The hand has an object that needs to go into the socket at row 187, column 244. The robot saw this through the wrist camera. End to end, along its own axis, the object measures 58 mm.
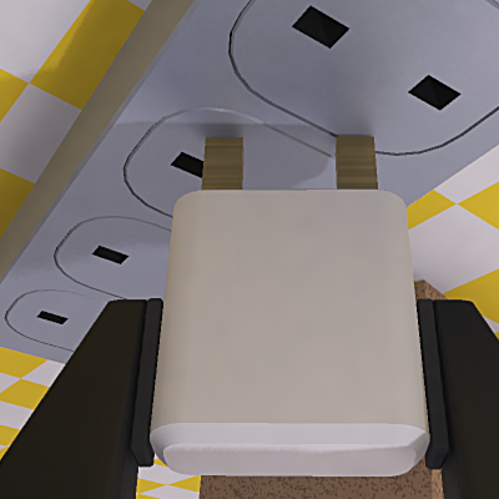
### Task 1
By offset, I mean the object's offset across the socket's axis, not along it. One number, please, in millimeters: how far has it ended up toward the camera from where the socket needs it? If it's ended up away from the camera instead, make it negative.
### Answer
+14.7 mm
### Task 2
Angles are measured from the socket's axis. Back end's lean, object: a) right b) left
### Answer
a
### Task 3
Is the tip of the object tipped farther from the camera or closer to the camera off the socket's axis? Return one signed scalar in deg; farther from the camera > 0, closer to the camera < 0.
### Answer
6.6
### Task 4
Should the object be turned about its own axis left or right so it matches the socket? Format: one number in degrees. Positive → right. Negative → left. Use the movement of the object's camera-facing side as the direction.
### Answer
34.4
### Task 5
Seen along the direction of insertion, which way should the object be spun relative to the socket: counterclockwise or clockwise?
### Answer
It should be spun clockwise.
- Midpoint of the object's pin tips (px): (289, 143)
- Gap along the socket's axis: 0.9 mm
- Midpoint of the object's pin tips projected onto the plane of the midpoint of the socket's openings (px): (289, 139)
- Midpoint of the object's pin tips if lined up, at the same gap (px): (244, 191)
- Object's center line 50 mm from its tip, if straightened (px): (274, 421)
